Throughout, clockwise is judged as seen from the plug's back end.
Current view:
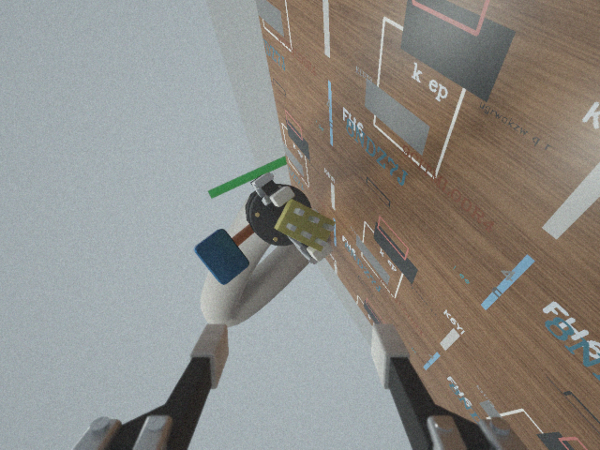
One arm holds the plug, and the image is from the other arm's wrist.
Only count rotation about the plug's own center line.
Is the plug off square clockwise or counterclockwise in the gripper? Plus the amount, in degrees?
clockwise, 27 degrees
